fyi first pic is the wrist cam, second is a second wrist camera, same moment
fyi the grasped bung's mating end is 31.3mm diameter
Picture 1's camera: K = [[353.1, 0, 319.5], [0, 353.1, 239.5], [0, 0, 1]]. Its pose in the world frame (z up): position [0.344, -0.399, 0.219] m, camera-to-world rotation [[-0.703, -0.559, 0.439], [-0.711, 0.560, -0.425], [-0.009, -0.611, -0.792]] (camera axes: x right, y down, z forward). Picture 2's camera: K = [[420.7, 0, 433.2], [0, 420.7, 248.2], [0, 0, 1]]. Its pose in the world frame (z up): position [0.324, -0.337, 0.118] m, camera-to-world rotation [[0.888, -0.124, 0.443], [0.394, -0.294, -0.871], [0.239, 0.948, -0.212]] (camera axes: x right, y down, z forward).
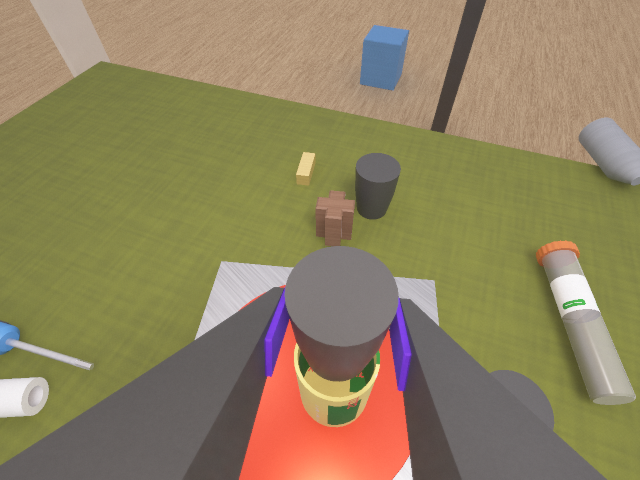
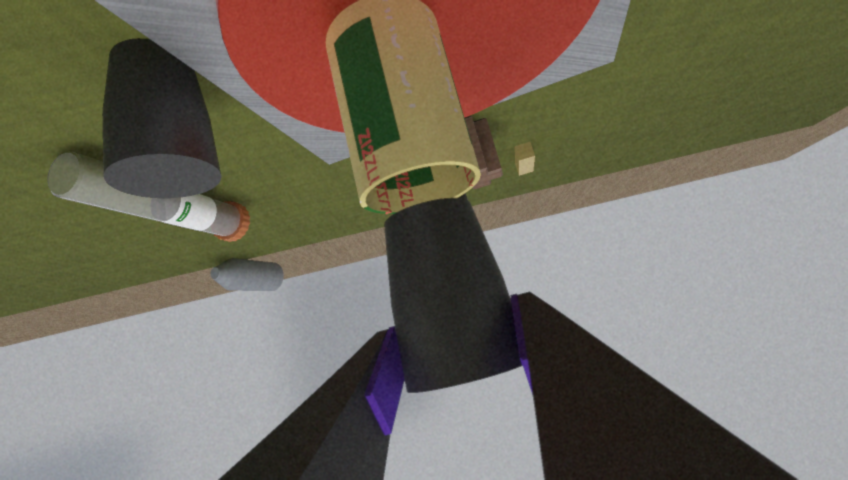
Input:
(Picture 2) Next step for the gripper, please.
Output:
It's lined up and straight, so guide it straight in.
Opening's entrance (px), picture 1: [336, 355]
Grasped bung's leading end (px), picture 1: [337, 348]
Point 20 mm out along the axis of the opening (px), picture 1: [338, 336]
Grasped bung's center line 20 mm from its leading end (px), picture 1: [338, 327]
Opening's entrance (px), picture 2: [420, 190]
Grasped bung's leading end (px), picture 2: [427, 215]
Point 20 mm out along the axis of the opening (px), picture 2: [437, 257]
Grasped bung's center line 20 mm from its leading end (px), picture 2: [445, 283]
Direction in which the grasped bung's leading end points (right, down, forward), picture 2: [-0.24, -0.95, 0.21]
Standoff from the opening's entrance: 8 mm
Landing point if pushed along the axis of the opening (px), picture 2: [421, 190]
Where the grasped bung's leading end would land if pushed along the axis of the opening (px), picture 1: [336, 355]

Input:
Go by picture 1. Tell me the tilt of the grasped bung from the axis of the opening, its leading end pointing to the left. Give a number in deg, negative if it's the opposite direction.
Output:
0
